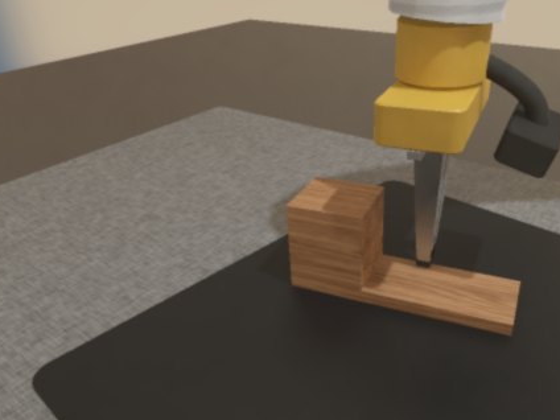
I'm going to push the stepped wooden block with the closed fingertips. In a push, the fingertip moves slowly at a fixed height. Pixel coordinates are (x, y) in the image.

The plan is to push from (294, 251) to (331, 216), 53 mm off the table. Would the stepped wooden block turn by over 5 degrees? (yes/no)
yes
